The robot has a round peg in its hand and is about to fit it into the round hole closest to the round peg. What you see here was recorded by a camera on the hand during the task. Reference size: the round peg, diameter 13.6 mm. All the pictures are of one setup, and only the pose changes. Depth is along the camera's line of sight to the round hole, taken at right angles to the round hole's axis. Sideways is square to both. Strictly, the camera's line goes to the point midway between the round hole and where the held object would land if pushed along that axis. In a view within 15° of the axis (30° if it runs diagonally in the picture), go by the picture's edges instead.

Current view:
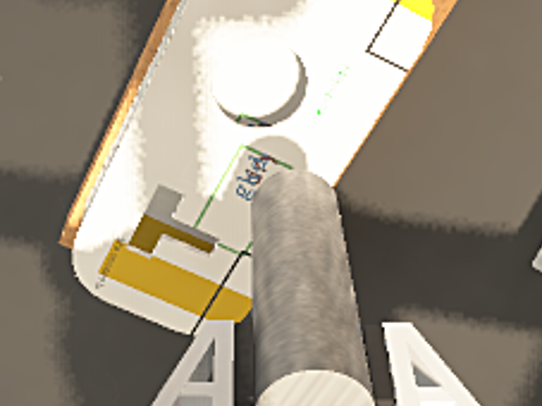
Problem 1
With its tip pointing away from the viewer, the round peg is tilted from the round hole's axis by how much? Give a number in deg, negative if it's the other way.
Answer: 1
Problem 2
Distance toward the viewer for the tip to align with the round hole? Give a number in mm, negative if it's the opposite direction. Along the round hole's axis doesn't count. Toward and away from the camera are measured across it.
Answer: 9.6

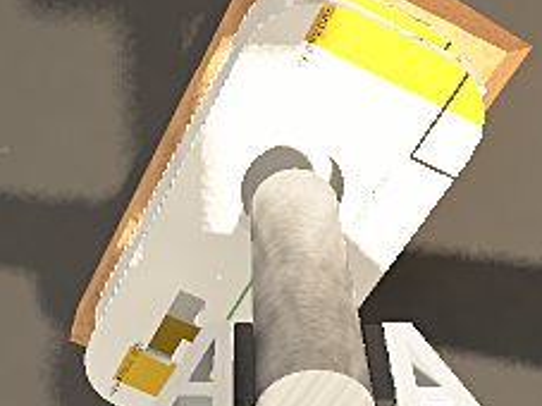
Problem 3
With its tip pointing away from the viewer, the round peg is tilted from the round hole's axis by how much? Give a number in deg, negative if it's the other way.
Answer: 0
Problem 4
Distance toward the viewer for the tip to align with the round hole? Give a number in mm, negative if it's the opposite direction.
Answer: 0.0

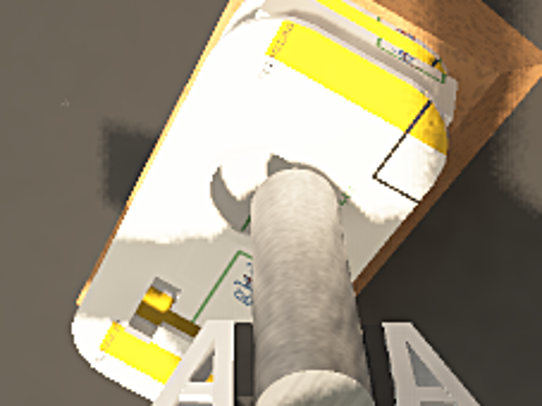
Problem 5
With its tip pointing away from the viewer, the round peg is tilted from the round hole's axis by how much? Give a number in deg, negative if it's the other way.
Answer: 8
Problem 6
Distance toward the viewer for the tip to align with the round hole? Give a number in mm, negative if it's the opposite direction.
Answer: -3.6

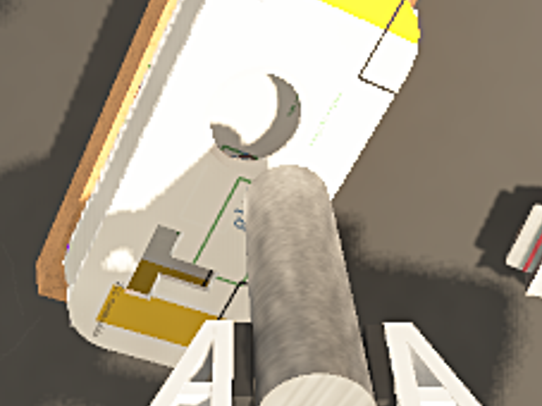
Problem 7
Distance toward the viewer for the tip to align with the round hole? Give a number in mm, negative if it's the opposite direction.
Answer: 1.9

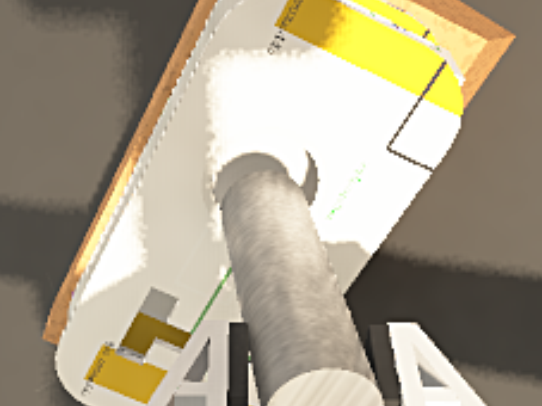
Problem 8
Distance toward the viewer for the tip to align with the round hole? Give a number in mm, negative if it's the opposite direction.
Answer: 3.6

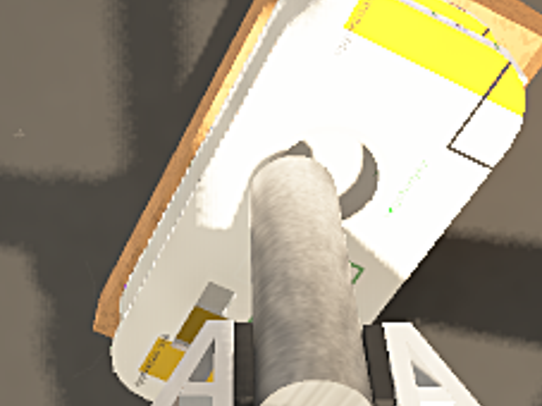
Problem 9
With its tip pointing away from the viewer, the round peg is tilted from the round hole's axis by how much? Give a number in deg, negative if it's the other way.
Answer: -2
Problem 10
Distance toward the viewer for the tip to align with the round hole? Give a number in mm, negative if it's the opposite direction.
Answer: -1.4

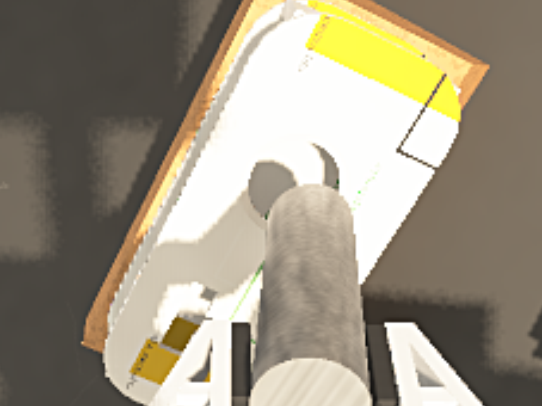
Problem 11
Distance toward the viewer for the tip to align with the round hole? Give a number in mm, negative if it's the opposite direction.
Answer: -2.4

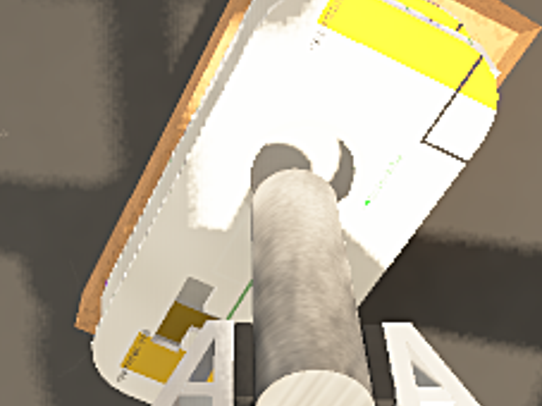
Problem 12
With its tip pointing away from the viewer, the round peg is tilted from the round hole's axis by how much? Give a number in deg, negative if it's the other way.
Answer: 1
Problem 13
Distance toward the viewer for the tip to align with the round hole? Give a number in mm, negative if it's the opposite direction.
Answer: 2.1
